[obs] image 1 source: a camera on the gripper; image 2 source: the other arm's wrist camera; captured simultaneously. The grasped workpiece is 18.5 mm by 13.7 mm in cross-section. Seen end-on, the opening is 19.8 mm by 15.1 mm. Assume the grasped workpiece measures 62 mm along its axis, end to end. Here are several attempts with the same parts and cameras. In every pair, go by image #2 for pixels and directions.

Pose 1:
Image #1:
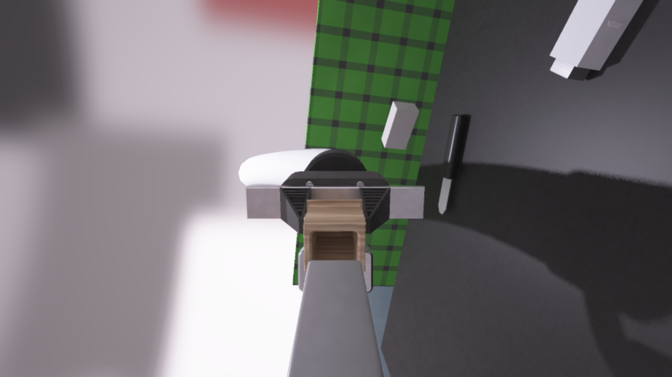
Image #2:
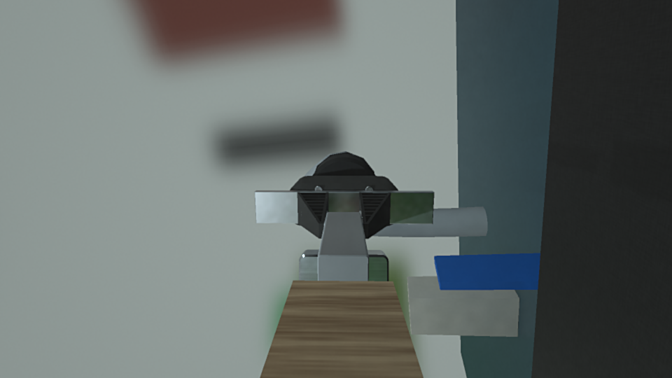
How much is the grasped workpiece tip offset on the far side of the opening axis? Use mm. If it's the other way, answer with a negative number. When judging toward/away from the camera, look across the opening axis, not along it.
0.0

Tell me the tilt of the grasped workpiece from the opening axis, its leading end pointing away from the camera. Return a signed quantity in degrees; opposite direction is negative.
0

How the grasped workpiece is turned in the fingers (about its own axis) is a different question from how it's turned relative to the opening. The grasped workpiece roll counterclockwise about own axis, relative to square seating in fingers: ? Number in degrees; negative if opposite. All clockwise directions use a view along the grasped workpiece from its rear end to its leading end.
0

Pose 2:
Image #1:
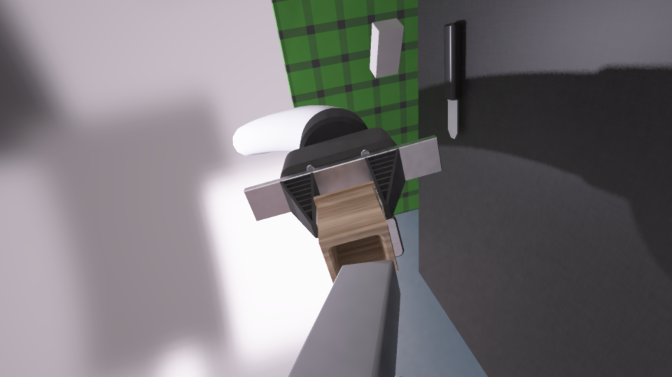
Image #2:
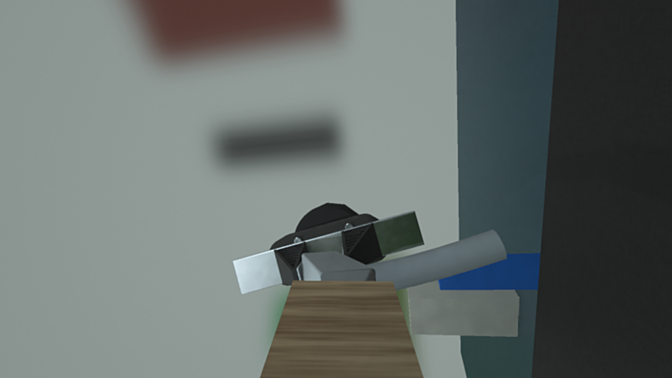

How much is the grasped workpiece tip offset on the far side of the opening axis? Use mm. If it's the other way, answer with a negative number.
0.0

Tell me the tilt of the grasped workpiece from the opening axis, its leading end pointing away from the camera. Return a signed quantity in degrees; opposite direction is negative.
-16

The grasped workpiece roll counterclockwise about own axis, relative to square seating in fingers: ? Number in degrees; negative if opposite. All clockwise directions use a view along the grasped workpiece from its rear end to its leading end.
13

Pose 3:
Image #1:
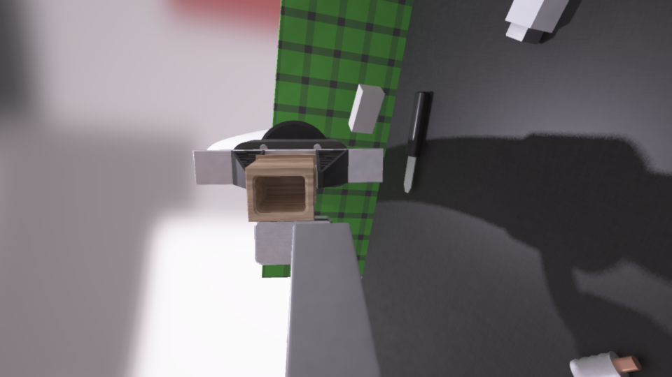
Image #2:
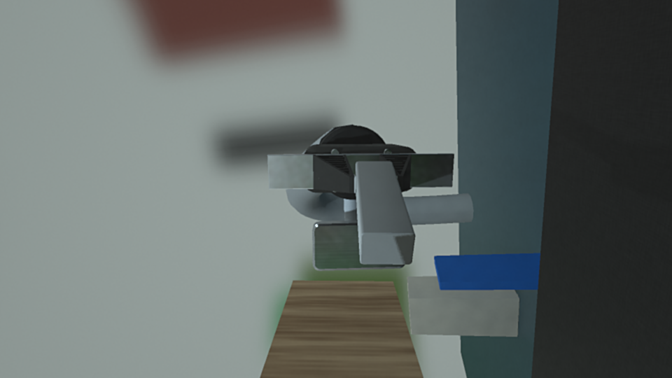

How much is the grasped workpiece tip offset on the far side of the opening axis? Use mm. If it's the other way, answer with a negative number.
-7.4

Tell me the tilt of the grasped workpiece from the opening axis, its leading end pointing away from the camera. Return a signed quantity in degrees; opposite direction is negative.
17

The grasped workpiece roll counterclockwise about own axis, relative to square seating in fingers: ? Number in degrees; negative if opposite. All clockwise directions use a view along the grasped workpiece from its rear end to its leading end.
-1
